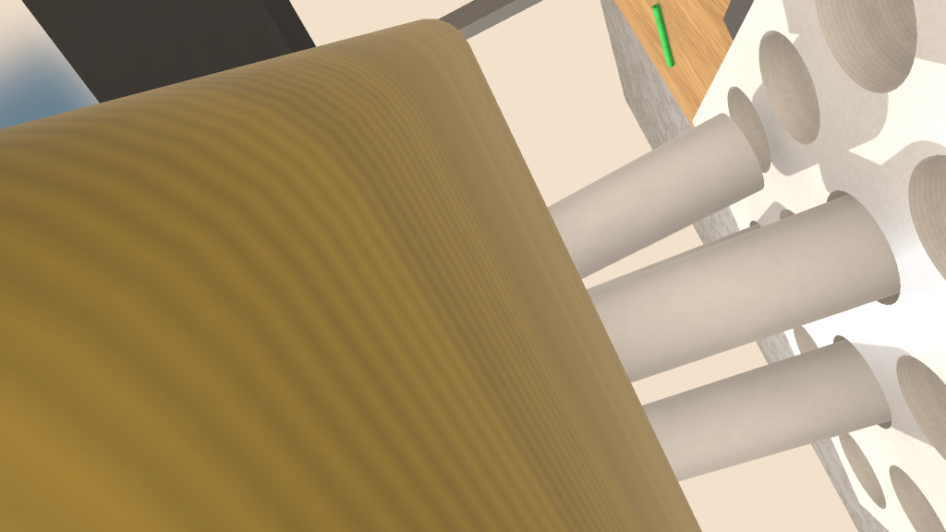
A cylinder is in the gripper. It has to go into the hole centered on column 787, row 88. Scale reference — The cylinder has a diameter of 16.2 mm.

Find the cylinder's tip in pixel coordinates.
(740, 151)

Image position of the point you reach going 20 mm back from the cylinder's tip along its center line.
(640, 203)

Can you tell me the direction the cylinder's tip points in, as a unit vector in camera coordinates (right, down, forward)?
[0.85, -0.45, -0.26]

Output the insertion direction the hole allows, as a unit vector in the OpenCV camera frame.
[0.90, -0.37, -0.23]

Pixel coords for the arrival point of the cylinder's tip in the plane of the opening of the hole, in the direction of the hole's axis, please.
(769, 139)

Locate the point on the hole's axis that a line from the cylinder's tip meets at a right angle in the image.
(752, 103)

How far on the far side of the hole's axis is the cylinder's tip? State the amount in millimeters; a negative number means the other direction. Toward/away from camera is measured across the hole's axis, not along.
16.4

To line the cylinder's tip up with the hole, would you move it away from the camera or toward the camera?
toward

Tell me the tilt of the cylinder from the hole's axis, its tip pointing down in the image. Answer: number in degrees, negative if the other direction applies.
-6

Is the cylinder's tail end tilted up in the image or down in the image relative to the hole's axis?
down

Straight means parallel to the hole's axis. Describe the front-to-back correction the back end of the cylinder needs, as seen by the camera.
Leaning toward the camera

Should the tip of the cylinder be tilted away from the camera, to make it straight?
Yes

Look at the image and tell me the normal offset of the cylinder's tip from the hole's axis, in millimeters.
17.7
